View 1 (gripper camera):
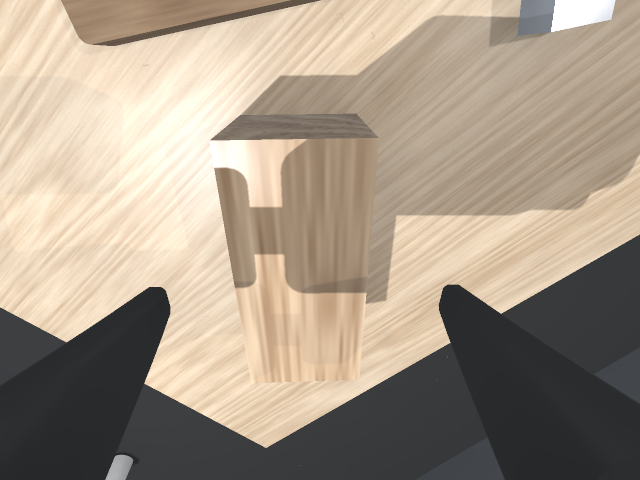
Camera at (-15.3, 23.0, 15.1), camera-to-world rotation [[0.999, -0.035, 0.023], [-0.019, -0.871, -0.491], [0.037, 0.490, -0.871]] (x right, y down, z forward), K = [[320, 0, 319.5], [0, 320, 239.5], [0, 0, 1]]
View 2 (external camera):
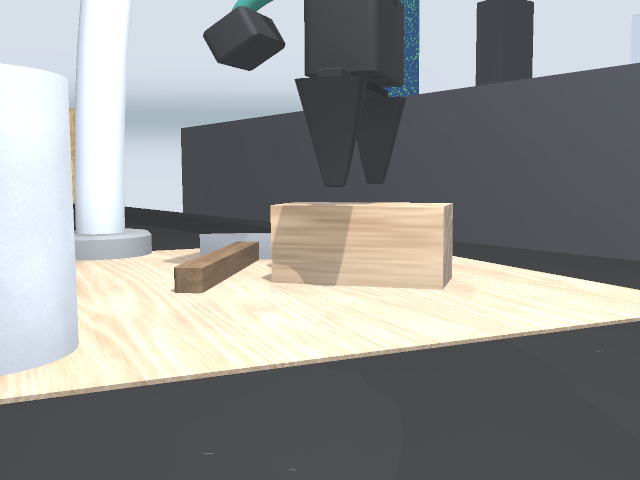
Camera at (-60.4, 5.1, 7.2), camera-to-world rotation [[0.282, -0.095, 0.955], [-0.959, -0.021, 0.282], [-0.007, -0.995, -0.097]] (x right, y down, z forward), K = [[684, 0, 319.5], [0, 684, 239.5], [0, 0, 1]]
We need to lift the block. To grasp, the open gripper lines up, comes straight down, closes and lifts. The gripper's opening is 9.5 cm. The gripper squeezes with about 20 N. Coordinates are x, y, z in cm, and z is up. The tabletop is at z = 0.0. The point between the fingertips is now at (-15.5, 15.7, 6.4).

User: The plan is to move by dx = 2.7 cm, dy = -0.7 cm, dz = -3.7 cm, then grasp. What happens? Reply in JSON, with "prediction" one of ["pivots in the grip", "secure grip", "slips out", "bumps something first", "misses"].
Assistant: {"prediction": "bumps something first"}

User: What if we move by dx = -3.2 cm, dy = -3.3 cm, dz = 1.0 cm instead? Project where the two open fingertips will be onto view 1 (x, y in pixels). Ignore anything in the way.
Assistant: (92, 392) and (352, 386)

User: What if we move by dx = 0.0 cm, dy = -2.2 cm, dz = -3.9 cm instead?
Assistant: (210, 283) and (404, 281)

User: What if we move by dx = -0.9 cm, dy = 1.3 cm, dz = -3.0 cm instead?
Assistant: (166, 226) and (397, 226)

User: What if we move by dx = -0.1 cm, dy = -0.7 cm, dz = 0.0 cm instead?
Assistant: (170, 316) and (434, 312)

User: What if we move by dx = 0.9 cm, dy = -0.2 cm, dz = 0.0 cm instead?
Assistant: (195, 303) and (463, 300)

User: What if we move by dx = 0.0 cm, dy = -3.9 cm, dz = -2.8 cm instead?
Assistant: (210, 323) and (406, 321)

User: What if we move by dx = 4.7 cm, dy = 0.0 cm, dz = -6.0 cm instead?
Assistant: (306, 219) and (488, 219)
